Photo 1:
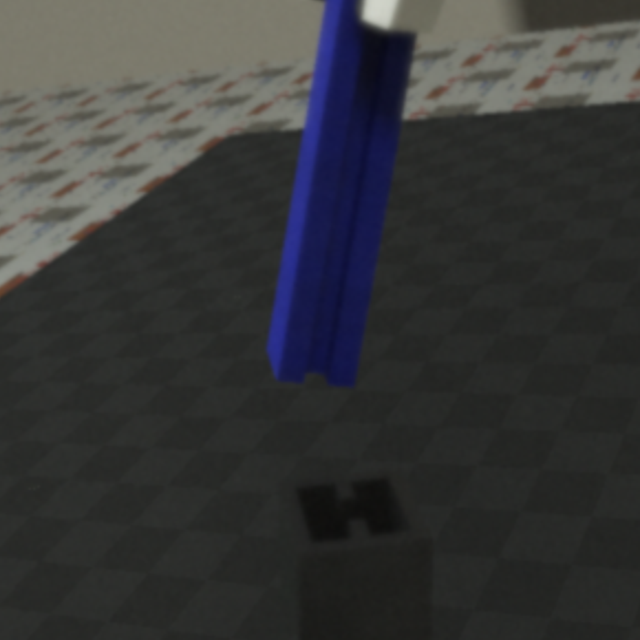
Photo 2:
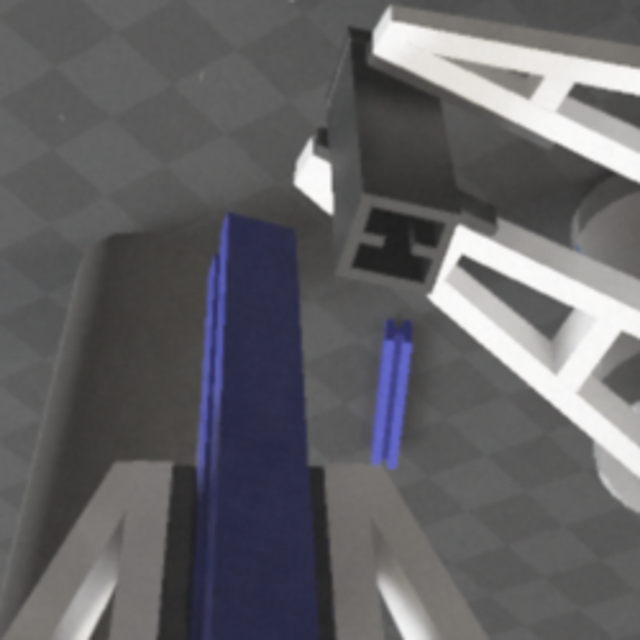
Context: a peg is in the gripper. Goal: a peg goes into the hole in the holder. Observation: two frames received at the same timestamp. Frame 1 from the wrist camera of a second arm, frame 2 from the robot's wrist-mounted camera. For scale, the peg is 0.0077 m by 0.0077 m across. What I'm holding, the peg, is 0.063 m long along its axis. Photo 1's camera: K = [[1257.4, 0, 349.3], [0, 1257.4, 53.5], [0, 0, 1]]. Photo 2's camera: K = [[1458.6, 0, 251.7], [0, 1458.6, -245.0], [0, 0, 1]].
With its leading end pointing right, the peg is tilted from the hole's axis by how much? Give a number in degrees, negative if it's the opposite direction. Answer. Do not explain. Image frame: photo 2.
-1

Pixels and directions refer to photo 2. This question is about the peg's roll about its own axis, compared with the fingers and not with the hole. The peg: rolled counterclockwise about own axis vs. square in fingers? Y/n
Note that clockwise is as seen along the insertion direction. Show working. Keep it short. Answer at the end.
Across its leading end, its midline runs from (218, 243) to (286, 260)
Square in the fingers, that would run from (217, 251) to (287, 252)
So it's rolled about 15° clockwise
Answer: No

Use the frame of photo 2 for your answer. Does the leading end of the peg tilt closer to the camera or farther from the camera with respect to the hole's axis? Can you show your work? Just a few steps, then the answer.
If it were straight, the peg would be seen about 39° from end-on
It's seen about 29° from end-on
Its back end leans 39 - 29 = 10° closer to the camera, so its leading end points farther from the camera
Answer: Farther

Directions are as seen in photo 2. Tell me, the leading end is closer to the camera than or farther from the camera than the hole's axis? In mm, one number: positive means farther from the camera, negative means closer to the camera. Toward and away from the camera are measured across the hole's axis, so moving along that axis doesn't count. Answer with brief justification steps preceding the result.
Photo 2: leading end at (252, 251), hole at (398, 245)
Photo 1: leading end at (309, 367), hole at (352, 508)
Let g be the gap along the axis, d the offset away from photo 2's camera, and s the offset to the right in photo 2
s ≈ -16.1 mm
In photo 2 it looks -0.8 mm out along the axis: 0.63 g + 0.78 d + 0.06 s = -0.8
In photo 1 it looks 13.2 mm out along the axis: 0.85 g - 0.26 d - 0.46 s = 13.2
Solving: g = 5.5 mm, d = -4.2 mm
Answer: -4.2
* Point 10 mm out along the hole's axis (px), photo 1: (352, 404)
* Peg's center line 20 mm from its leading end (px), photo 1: (343, 174)
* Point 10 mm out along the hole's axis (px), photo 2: (405, 307)
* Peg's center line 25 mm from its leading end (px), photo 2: (251, 389)
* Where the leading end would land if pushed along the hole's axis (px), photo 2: (253, 219)
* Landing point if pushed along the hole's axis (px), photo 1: (309, 418)

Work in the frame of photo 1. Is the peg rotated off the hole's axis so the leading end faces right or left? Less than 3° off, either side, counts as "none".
Left

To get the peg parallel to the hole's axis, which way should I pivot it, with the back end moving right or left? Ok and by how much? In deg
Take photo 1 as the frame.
10° left
